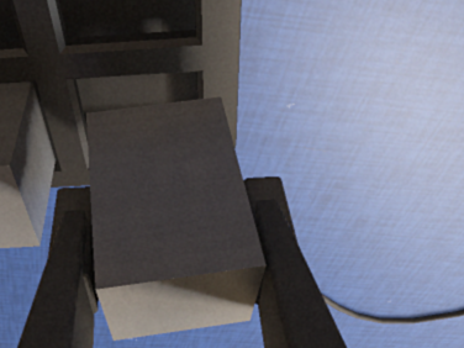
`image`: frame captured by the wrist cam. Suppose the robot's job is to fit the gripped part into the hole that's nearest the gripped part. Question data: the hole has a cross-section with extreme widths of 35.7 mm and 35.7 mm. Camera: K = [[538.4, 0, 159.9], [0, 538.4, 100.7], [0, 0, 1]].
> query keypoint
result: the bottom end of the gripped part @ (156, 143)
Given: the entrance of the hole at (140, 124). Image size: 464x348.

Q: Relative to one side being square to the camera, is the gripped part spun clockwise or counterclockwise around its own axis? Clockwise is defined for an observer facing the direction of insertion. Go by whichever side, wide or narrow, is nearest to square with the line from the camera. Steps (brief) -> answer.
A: Across its leading end, its midline runs from (94, 151) to (217, 136)
Square to the camera, that would run from (95, 153) to (217, 134)
So it's rolled about 3° clockwise
=> Clockwise
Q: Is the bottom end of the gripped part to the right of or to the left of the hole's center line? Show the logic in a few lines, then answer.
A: Leading end at (156, 143), hole at (140, 124)
Gap along the axis ≈ 14.1 mm
Pushed straight in, it lands at (156, 110)
Its miss has a component of 15.8 px right
Scale that way ≈ 3.31 px/mm
Offset = 15.8 / 3.31 = 4.8 mm
=> Right
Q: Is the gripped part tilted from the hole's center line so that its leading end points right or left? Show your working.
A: Leading end at (156, 143)
30 mm back along its center line: (172, 243)
If it were straight, that would be at (157, 235)
The difference has a component of 14.7 px right
At about 4.15 px/mm, that's 14.7 / 4.15 = 3.5 mm
Its tail end leans asin(3.5 / 30) = 7° that way, so its leading end points left
=> Left
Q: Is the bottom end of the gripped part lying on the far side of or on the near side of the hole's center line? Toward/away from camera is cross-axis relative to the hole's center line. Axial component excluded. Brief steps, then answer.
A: Leading end at (156, 143), hole at (140, 124)
Gap along the axis ≈ 14.1 mm
Pushed straight in, it lands at (156, 110)
Its miss has a component of 14.0 px to the near side
Scale that way ≈ 2.42 px/mm
Offset = 14.0 / 2.42 = 5.8 mm
=> Near side
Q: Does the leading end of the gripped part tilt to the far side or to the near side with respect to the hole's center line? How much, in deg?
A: 9 degrees to the near side
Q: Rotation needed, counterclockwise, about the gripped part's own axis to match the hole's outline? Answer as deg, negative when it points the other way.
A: 1
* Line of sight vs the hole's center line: 44 degrees
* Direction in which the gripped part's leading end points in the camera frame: [-0.13, -0.76, 0.63]
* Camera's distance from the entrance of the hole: 16.5 cm
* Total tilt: 11 degrees
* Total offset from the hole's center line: 7.5 mm
